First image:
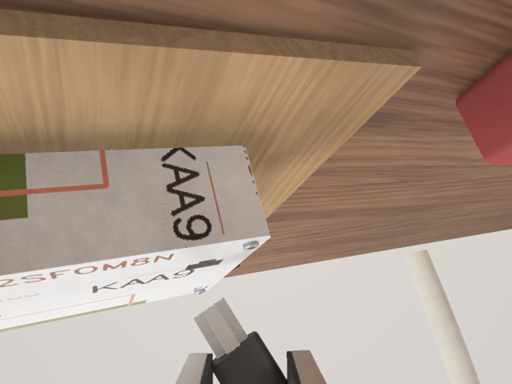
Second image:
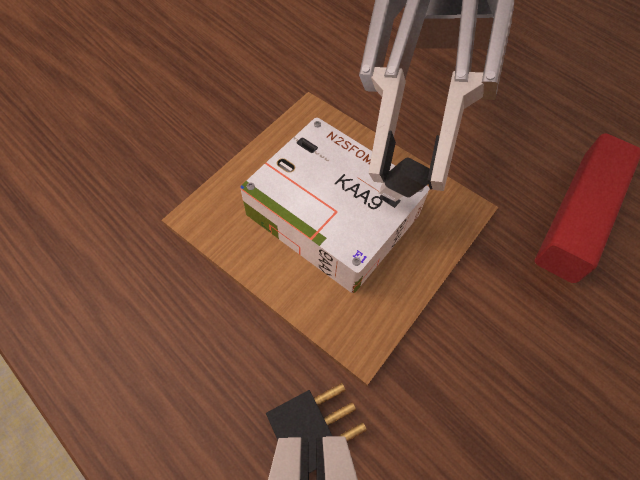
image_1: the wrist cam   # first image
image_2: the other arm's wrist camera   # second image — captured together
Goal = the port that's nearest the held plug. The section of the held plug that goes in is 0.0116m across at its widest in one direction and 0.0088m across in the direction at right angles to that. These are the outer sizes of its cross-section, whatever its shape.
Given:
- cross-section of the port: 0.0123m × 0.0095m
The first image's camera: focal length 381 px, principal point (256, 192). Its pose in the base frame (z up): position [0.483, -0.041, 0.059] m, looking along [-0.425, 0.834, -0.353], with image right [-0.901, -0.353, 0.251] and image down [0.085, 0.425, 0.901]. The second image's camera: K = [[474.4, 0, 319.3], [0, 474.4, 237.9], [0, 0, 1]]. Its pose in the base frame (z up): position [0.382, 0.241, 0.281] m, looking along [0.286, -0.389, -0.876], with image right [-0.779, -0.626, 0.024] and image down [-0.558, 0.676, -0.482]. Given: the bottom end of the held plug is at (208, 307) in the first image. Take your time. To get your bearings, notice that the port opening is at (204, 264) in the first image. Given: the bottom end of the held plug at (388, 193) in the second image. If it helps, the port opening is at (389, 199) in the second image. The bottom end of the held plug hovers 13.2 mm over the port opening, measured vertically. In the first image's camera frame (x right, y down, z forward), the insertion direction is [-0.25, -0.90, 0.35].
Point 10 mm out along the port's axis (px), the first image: (210, 294)
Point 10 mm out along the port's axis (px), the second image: (392, 190)
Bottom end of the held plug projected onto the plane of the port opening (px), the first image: (201, 268)
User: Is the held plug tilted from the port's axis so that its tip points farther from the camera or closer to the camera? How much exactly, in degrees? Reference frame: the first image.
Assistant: 7° closer
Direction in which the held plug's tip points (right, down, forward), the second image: [-0.29, 0.24, 0.93]
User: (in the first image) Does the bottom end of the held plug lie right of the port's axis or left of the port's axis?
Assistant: Left
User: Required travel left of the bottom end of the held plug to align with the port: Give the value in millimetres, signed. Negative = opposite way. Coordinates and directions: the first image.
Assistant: -1.3
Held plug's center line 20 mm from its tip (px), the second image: (403, 181)
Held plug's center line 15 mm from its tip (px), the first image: (233, 347)
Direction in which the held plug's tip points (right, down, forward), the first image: [-0.55, -0.82, 0.16]
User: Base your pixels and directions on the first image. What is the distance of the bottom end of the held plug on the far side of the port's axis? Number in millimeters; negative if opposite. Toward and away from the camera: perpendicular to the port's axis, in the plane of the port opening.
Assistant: +5.3
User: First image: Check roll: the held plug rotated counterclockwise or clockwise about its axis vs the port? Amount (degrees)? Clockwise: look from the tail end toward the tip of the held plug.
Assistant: 20° counterclockwise
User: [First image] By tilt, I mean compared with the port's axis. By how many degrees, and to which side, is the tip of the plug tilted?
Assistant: 20° to the left
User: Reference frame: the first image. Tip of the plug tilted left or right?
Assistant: Left
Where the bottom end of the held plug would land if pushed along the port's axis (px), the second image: (385, 204)
